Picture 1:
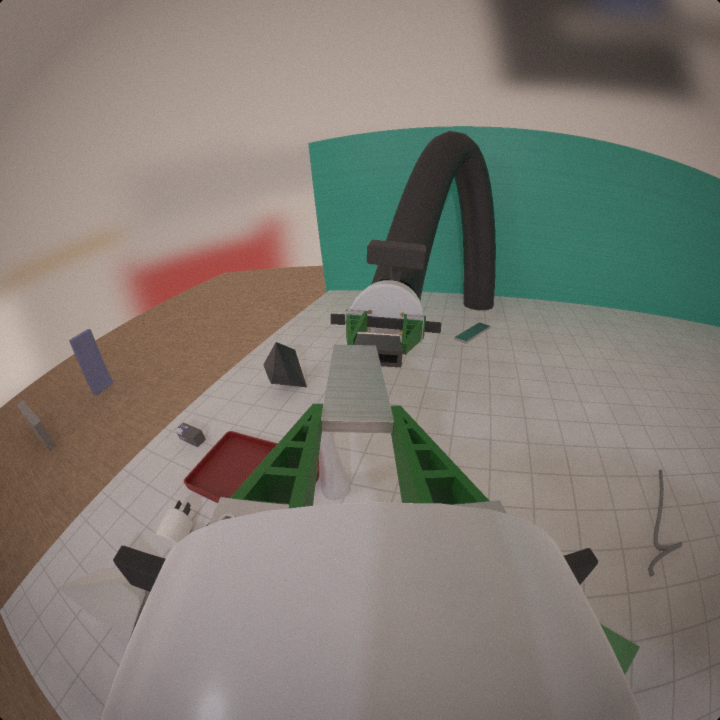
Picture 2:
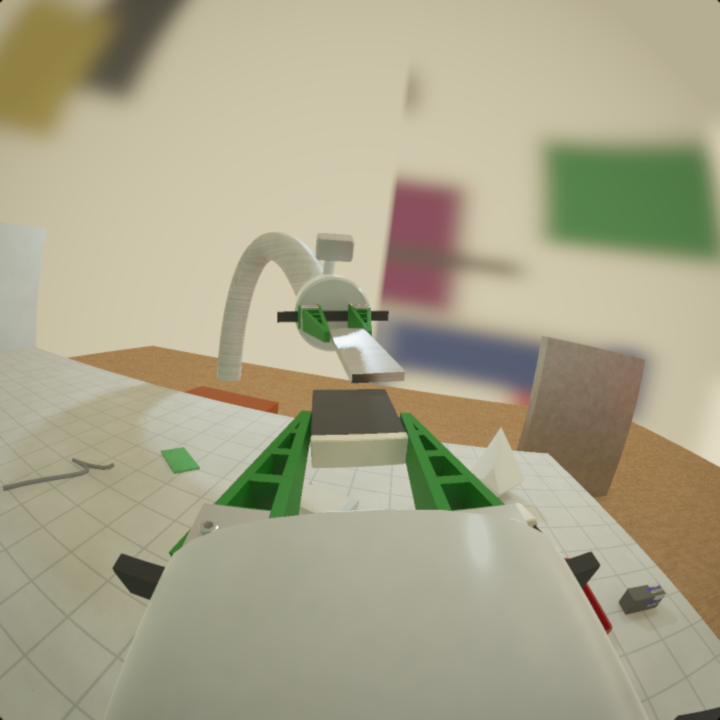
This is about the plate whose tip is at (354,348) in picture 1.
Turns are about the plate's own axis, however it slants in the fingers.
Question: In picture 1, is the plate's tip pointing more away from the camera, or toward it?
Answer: Away
